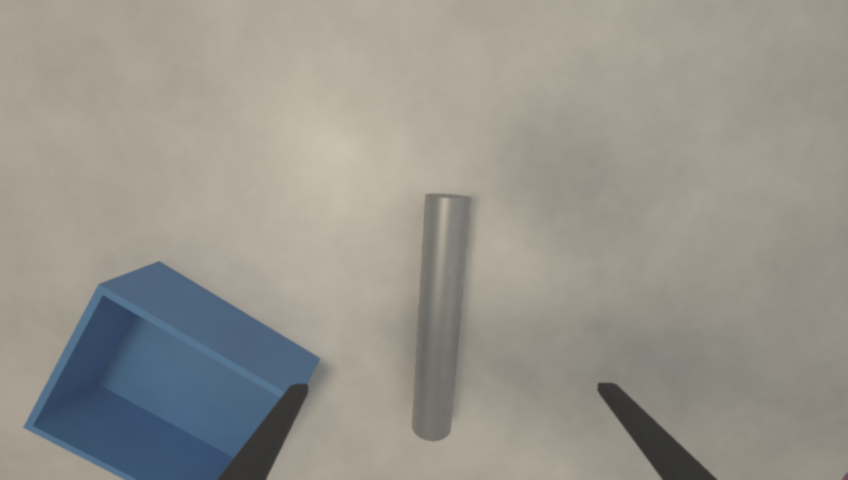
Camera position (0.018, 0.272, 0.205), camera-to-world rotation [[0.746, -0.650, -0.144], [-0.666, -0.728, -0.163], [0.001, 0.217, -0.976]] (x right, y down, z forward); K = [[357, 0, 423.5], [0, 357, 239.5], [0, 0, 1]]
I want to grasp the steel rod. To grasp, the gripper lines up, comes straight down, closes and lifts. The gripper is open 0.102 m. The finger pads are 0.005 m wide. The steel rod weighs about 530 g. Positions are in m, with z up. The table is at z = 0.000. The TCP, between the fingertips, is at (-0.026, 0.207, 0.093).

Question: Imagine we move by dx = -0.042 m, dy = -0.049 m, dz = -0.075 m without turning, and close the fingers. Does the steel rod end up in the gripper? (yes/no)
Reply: no
